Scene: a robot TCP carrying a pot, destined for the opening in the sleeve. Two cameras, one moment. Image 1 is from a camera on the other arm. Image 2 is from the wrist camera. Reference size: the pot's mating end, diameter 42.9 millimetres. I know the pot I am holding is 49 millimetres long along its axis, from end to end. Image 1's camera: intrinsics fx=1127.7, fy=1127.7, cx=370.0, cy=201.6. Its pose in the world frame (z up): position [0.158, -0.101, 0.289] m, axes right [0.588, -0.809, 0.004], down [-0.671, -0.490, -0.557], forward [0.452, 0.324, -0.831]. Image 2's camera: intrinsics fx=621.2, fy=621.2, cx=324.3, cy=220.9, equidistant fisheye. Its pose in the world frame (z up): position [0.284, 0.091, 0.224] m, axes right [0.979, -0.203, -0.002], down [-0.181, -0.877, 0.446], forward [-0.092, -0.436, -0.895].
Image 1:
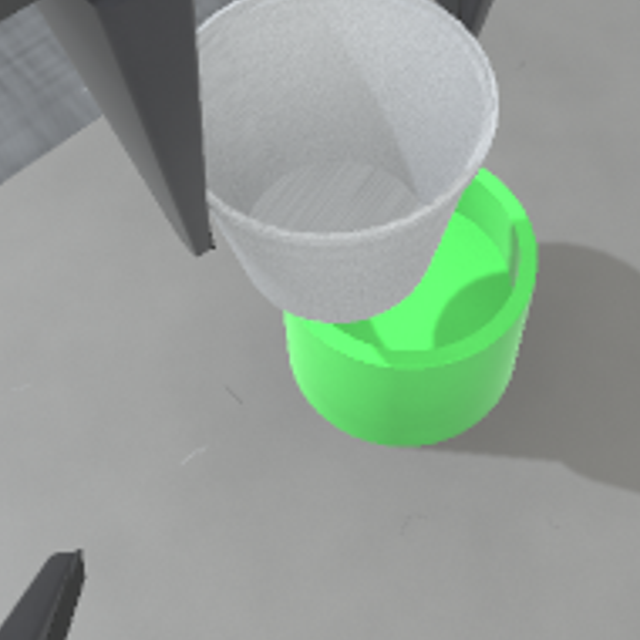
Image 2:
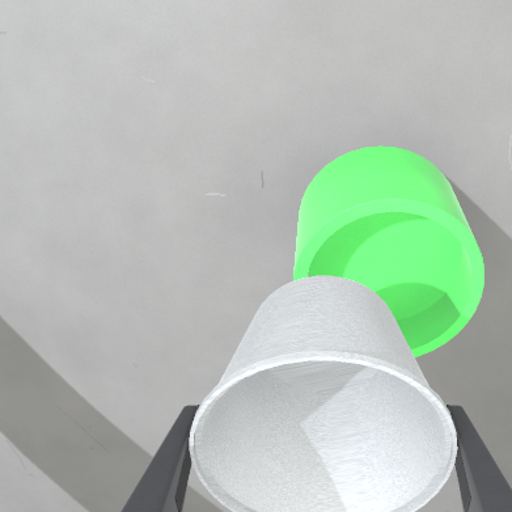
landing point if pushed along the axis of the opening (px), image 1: (339, 299)

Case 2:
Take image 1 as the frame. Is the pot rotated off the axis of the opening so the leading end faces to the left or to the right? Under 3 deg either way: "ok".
ok

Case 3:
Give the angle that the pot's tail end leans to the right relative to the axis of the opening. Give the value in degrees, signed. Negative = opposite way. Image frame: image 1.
-1
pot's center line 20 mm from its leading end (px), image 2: (323, 381)

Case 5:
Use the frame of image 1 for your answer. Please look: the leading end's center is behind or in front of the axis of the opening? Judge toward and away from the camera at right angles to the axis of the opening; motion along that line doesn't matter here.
in front

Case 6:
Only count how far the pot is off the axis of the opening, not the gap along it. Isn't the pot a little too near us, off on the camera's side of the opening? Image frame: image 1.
Yes
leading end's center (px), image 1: (337, 237)
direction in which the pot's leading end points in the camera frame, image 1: [0.01, 0.56, 0.83]
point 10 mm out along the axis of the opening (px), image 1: (408, 227)
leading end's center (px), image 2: (324, 337)
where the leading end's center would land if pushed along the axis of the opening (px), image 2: (324, 286)
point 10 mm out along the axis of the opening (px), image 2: (392, 304)
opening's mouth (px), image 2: (390, 287)
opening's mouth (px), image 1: (407, 249)

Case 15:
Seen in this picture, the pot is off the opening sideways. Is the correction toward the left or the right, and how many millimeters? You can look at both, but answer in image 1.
Toward the right, 16.5 mm

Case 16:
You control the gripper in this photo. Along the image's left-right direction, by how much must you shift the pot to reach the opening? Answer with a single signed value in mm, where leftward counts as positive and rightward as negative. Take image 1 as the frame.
-16.5 mm
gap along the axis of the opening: 28.3 mm
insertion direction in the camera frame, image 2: [0.00, -0.45, 0.90]
